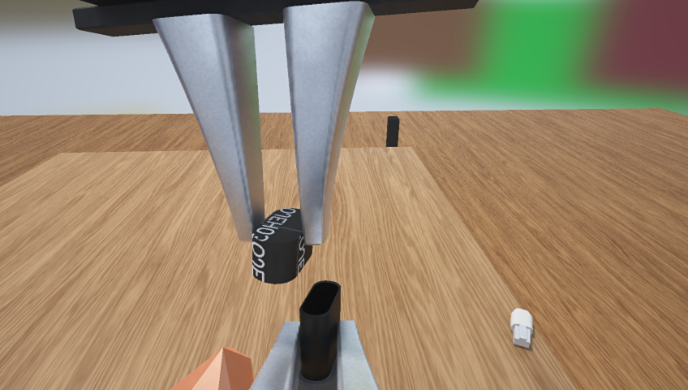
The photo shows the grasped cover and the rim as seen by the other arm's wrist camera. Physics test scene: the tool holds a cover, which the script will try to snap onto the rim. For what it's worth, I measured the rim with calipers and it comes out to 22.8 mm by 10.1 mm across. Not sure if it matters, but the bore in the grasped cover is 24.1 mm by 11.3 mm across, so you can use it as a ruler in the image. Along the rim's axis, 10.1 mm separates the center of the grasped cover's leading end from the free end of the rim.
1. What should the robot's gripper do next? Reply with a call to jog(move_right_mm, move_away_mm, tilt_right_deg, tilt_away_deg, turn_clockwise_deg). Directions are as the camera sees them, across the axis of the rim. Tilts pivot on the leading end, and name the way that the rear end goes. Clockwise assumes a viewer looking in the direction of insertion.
jog(12.4, -7.4, -4, 4, -1)
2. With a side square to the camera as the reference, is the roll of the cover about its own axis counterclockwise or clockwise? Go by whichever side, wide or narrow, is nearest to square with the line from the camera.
clockwise
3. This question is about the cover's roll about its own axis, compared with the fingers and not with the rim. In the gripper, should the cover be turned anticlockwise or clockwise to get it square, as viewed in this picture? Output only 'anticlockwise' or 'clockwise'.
anticlockwise
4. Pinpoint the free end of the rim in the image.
[321, 297]
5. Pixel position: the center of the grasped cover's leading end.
[283, 261]
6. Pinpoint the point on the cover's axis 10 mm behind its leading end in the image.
[284, 235]
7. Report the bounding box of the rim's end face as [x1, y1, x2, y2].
[299, 280, 340, 317]
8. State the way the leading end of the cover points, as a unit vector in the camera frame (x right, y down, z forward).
[-0.09, 0.93, 0.35]
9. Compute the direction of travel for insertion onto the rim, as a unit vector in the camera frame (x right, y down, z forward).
[-0.01, 0.96, 0.29]
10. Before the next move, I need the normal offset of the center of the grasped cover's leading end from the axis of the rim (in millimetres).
14.4 mm
